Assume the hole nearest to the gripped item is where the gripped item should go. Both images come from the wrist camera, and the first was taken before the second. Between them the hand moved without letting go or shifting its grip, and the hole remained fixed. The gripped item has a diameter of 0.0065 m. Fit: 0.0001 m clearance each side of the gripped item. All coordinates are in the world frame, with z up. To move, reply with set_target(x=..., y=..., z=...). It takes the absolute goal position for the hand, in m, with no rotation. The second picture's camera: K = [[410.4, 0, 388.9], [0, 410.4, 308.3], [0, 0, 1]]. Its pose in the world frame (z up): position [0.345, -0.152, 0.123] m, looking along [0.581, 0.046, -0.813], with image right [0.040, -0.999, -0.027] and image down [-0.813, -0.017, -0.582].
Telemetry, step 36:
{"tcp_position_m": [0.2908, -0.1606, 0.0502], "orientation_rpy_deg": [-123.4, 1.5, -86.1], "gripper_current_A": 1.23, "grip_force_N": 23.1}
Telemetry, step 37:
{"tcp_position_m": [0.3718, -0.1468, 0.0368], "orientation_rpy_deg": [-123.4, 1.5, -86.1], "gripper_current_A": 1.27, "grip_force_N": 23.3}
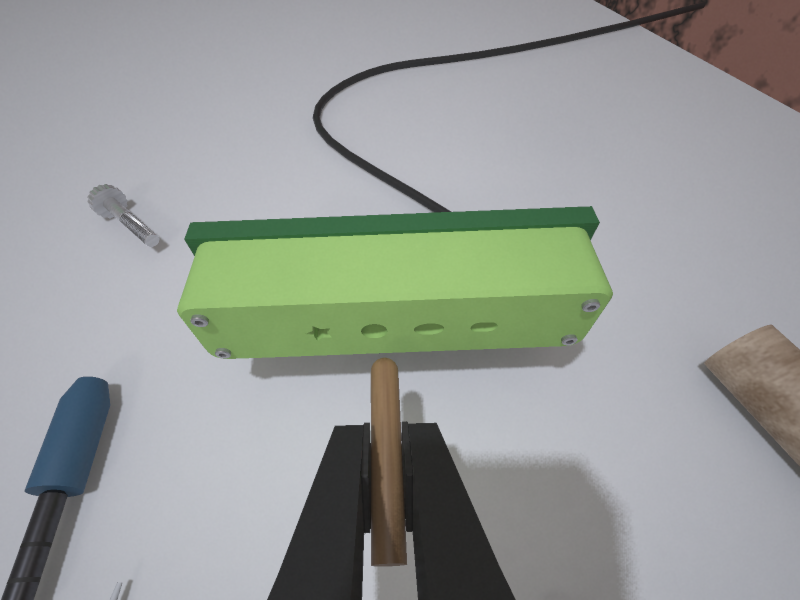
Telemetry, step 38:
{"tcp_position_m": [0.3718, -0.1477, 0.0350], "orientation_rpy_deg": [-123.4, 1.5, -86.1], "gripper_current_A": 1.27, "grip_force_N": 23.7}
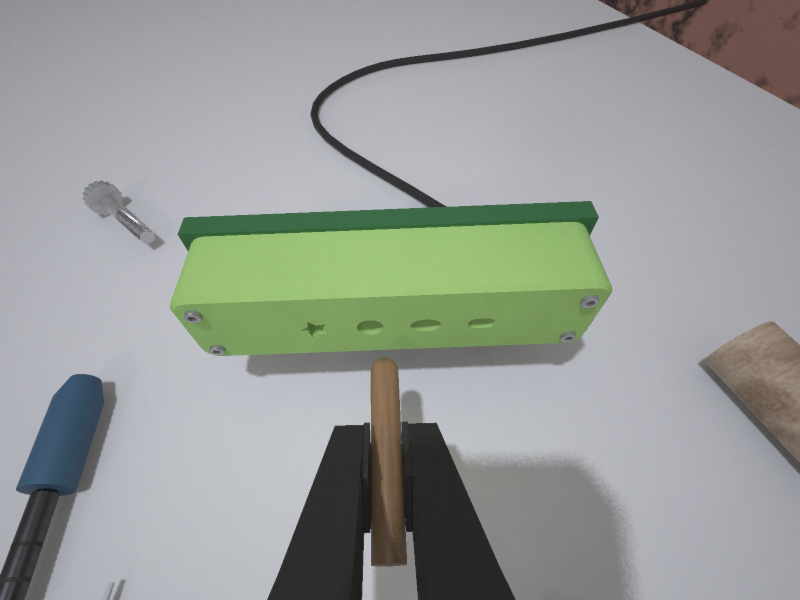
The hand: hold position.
set_target(x=0.3718, y=-0.1477, z=0.0350)

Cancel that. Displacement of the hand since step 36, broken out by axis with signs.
[0.0810, 0.0129, -0.0152]

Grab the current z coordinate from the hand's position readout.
0.0350 m
